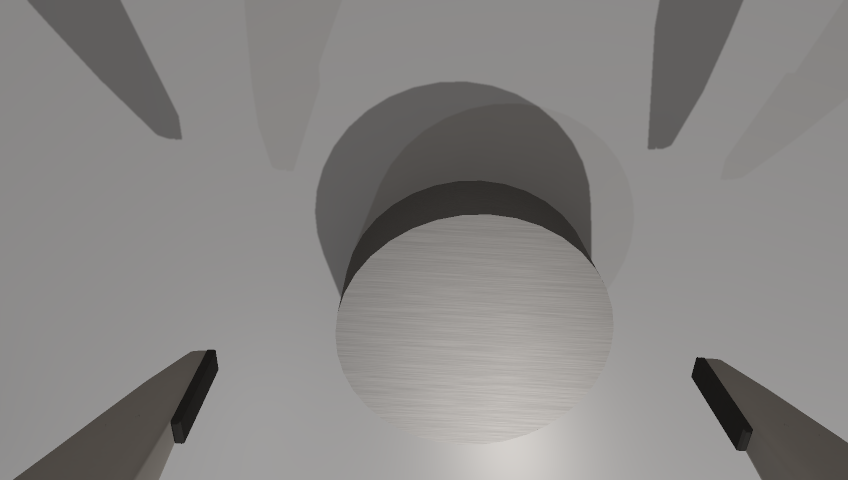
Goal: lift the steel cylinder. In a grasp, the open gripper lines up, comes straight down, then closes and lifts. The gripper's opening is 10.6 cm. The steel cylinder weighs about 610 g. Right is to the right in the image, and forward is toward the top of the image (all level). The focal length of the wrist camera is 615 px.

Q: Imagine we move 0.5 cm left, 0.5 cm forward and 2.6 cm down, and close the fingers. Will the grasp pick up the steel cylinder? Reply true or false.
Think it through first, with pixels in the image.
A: Open fingertips: (226, 282) and (639, 289)
Their height above the table: 1.1 cm
Way in: clear.
The fingers overlap it by 1.1 cm from their tips.
Width at the pads: 6.6 cm
Once gripped, the pads press on it about 15° from head-on.
Weight: about 610 g
Center of mass: (470, 317), 0.9 cm horizontally from the middle of where it's gripped
The pads can hold that.
Answer: true

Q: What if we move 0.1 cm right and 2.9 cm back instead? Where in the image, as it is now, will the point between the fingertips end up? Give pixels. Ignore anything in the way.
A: (458, 459)
